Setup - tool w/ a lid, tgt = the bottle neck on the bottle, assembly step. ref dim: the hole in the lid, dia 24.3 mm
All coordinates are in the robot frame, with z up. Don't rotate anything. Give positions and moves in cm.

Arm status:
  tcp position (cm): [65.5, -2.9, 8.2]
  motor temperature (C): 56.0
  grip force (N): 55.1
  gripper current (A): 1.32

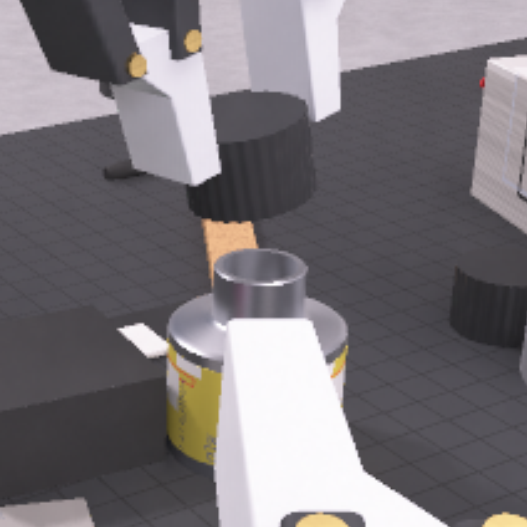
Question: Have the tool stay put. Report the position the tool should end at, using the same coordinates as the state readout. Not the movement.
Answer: [65.5, -2.9, 8.2]
